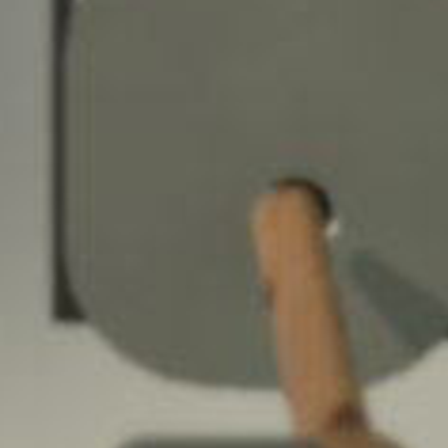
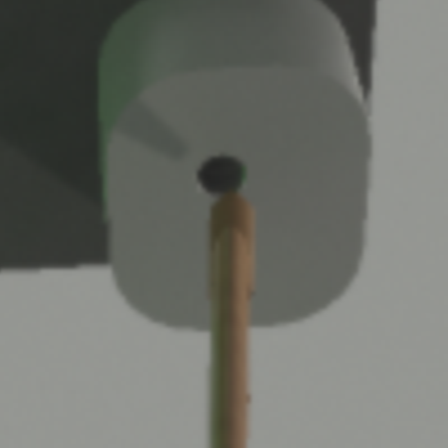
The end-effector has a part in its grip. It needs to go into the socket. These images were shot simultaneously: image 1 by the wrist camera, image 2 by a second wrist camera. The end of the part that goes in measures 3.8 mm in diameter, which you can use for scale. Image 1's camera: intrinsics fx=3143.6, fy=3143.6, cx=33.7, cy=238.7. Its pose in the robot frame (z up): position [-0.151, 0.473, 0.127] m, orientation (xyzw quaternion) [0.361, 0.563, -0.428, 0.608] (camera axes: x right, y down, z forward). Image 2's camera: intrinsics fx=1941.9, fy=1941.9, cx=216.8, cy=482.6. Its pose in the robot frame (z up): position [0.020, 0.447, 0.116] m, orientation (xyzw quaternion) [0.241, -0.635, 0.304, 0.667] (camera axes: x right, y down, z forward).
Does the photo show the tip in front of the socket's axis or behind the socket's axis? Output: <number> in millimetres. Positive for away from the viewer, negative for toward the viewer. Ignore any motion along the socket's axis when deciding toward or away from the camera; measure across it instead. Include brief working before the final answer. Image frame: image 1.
Image 1: tip at (284, 206), socket at (296, 215)
Image 2: tip at (231, 199), socket at (221, 176)
Let g be the gap along the axis, d the offset away from image 1's camera, and s the offset to the right in image 1
s ≈ -0.8 mm
In image 1 it looks -0.4 mm out along the axis: 0.37 g + 0.93 d + 0.01 s = -0.4
In image 2 it looks 2.2 mm out along the axis: 0.59 g - 0.79 d - 0.18 s = 2.2
Solving: g = 1.9 mm, d = -1.2 mm
So: -1.2
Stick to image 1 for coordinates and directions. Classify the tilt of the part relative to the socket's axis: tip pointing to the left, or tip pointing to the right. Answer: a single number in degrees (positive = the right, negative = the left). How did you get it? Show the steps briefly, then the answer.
Tip at (284, 206)
30 mm back along its center line: (329, 425)
If it were straight, that would be at (258, 429)
The difference has a component of 70.0 px to the right
At about 20.61 px/mm, that's 70.0 / 20.61 = 3.4 mm
Its tail end leans asin(3.4 / 30) = 7° that way, so its tip points to the left
So: -7
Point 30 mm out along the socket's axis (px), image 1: (274, 437)
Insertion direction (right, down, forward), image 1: [0.11, -0.37, 0.92]
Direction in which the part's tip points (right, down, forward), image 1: [0.00, -0.37, 0.93]
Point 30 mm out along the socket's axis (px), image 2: (259, 397)
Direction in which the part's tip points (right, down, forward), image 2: [0.01, -0.71, 0.70]
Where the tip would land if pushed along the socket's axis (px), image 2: (229, 187)
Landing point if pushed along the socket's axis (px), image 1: (285, 194)
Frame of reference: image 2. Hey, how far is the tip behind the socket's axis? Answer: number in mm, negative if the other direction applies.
1.4
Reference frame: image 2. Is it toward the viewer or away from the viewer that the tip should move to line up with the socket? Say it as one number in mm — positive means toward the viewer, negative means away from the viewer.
1.4
